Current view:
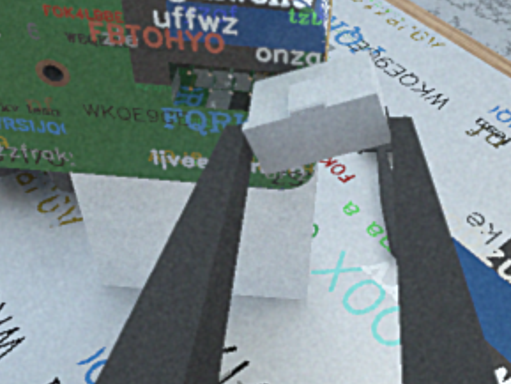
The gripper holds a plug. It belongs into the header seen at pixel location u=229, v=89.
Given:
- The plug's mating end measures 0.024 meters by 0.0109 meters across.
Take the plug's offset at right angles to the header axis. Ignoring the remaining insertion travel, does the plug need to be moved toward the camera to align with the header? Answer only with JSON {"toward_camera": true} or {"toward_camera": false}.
{"toward_camera": false}
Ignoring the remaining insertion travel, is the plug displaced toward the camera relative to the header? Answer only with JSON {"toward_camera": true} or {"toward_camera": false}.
{"toward_camera": true}
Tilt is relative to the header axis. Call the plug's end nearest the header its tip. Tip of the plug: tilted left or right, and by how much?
Left by 2°
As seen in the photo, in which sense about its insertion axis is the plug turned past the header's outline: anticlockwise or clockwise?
anticlockwise
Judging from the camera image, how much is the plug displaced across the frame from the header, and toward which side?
18.1 mm toward the right
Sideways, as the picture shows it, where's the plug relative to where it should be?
Too far right
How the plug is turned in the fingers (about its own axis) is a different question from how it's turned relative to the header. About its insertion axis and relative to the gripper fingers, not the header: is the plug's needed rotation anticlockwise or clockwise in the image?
clockwise
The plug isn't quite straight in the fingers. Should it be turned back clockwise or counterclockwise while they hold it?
It should be turned back clockwise, 13 degrees.
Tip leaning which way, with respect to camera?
Away from the camera.
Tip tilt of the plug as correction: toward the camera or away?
As correction, the tip should be tilted 5° toward the camera.
